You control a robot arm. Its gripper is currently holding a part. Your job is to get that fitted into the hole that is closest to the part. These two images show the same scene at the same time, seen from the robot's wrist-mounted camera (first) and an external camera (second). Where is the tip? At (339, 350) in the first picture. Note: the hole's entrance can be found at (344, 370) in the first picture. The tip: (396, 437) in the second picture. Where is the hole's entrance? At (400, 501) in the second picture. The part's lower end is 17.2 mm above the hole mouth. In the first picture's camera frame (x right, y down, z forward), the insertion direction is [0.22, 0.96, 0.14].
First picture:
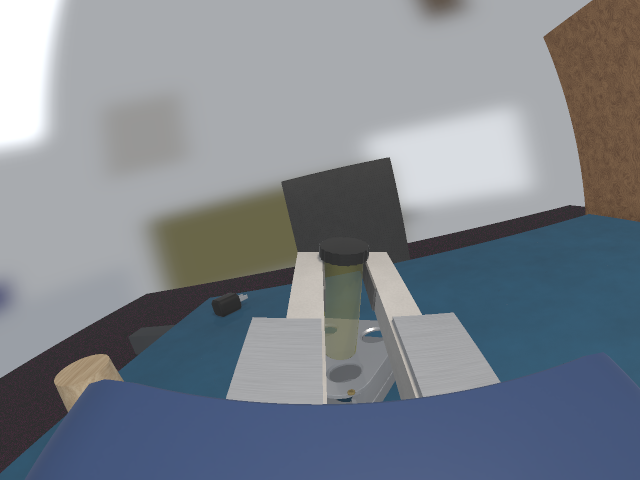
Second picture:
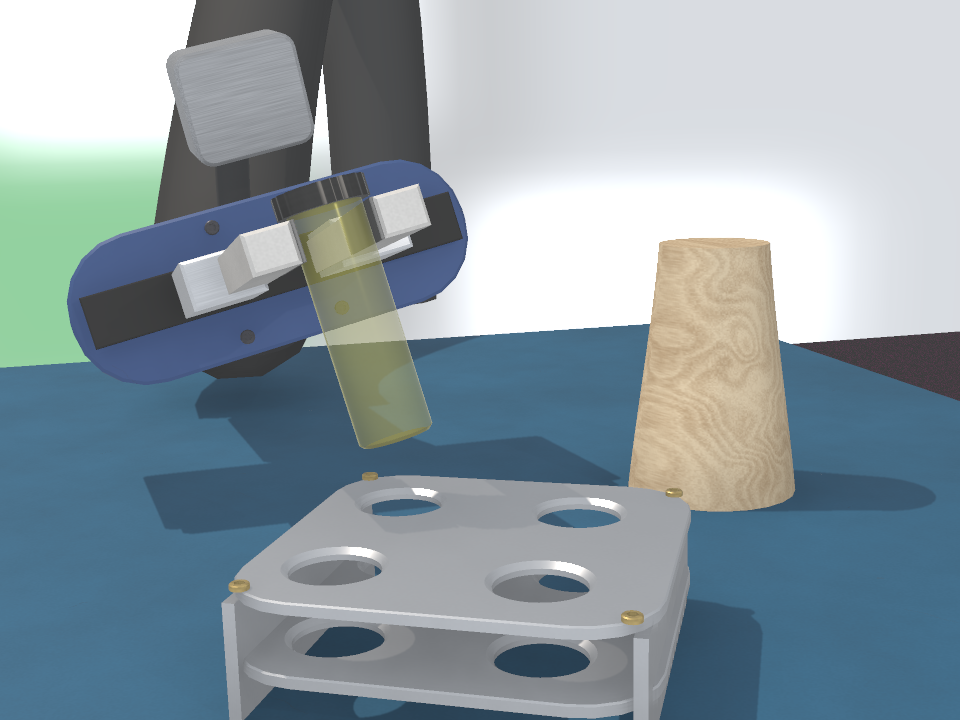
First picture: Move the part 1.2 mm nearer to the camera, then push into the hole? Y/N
No. That move goes the wrong way. Swing the part's rear end 12.1 degrees to the left and 12.2 degrees further from the camera, pivoting on its tip. Move the part 1.2 mm further from the camera. Then guide it straight in.
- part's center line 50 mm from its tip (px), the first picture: (343, 278)
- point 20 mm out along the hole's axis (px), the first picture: (338, 345)
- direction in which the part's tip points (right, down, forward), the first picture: [0.00, 0.94, 0.33]
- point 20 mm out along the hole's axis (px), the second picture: (398, 428)
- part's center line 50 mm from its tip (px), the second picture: (339, 255)
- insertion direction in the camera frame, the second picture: [0.02, 0.98, 0.19]
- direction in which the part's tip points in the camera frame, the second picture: [0.30, 0.95, 0.08]
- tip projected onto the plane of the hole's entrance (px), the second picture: (399, 500)
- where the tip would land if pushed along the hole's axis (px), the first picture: (345, 371)
